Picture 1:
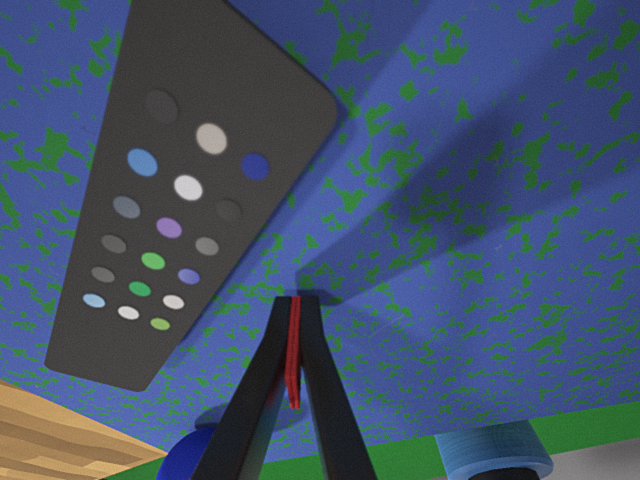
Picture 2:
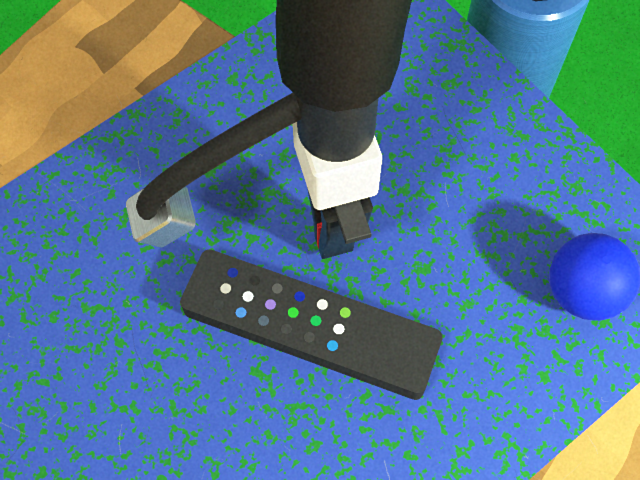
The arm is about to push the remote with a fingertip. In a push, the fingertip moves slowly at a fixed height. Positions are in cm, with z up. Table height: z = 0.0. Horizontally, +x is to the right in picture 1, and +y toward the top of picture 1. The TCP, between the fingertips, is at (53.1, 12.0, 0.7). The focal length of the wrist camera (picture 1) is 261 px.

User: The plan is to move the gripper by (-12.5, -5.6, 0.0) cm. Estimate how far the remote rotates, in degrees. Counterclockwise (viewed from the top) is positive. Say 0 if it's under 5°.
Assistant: -14
